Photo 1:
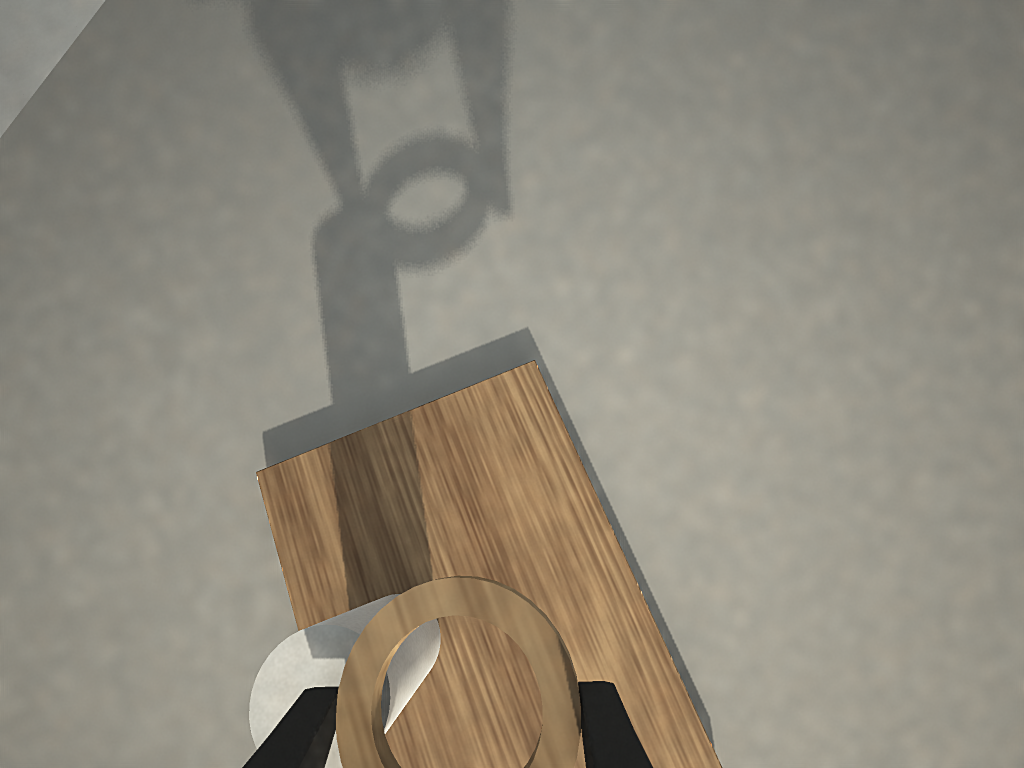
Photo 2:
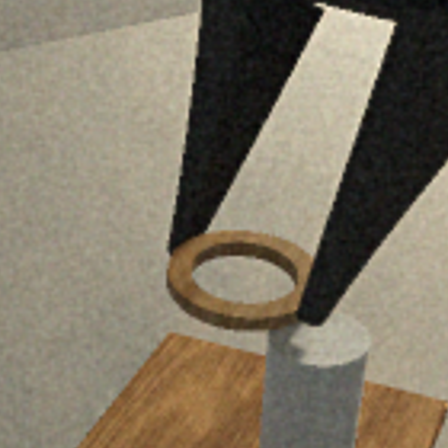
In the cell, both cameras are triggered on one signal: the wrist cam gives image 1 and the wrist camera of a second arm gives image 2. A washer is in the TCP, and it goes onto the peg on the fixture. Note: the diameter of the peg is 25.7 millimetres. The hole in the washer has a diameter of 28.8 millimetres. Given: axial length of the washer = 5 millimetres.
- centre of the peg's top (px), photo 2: (318, 336)
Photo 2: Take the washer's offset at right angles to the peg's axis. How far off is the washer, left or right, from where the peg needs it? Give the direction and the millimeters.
21 mm left
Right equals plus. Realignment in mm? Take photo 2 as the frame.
21 mm
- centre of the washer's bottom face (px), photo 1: (461, 701)
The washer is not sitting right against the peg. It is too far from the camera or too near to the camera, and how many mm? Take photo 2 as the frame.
Too far from the camera, by 16 mm.
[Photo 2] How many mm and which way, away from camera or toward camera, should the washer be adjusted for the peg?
16 mm toward the camera.
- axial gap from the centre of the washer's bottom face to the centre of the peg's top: 4 mm
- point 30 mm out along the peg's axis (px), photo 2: (330, 234)
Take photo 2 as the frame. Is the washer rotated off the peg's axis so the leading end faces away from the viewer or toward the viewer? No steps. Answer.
away
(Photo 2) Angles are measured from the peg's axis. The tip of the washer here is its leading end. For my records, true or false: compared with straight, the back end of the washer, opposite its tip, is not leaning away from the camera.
True
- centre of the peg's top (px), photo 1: (319, 701)
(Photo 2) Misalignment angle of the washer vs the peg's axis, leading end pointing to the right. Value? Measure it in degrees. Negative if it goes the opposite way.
-4
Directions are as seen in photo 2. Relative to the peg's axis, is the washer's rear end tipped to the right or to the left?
right
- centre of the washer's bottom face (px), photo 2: (241, 285)
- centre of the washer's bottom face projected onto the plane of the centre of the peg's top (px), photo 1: (463, 694)
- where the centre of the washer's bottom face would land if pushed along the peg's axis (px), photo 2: (241, 298)
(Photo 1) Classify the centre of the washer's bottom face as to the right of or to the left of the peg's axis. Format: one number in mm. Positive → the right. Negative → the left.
26
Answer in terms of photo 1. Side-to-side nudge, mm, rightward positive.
-26 mm
